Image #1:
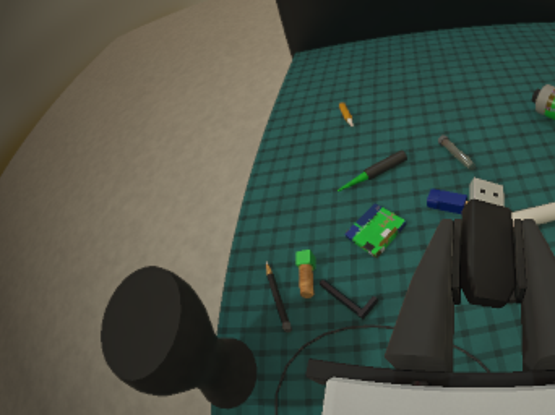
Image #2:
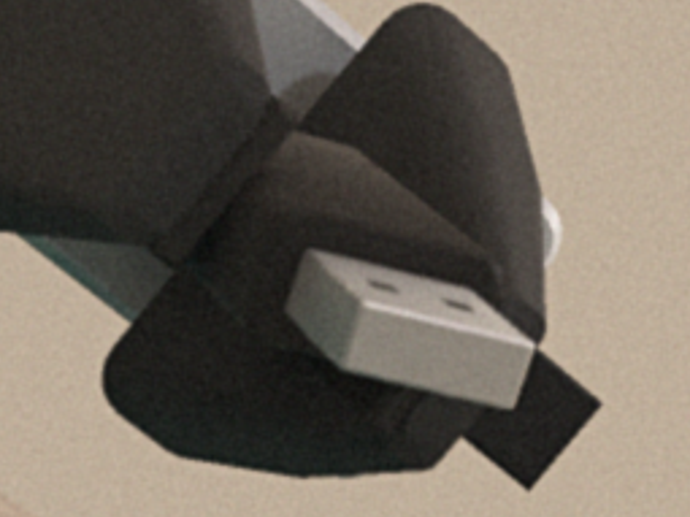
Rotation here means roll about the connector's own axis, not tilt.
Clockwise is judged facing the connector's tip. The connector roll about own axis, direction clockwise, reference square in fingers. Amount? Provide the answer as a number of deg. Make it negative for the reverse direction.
-23
